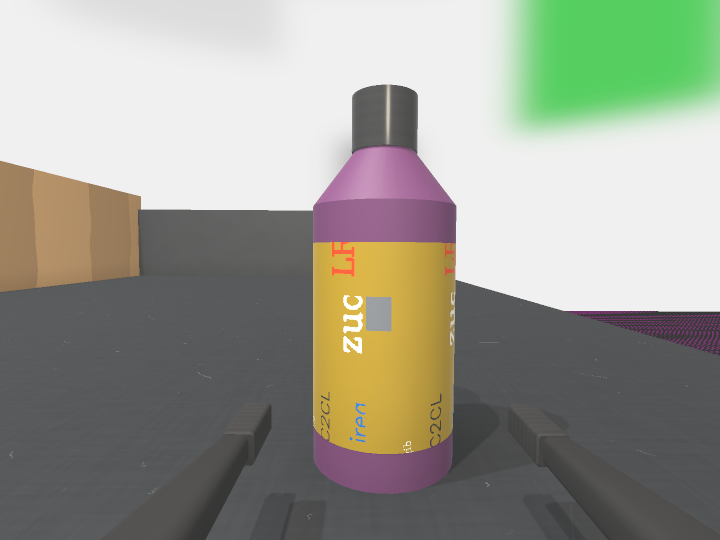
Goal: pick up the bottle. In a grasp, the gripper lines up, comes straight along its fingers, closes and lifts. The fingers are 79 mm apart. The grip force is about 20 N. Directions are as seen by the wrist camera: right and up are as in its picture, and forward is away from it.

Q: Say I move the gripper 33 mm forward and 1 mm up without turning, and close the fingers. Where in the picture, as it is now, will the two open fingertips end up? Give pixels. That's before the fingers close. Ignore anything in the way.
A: (289, 383) and (477, 384)

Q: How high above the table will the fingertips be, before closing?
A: 33 mm

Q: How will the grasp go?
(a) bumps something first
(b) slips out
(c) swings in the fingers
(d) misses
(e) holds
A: e

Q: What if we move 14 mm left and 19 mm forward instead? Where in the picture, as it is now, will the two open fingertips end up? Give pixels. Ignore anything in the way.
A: (247, 398) and (453, 399)

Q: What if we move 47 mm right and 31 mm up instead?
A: (411, 323) and (647, 324)

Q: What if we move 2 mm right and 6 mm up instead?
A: (276, 399) and (512, 401)

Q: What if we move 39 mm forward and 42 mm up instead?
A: (291, 285) and (473, 286)

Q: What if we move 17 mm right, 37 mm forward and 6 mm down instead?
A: (330, 397) and (514, 398)

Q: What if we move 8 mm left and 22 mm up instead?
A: (247, 351) and (483, 353)

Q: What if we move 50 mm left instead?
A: (123, 416) and (359, 417)
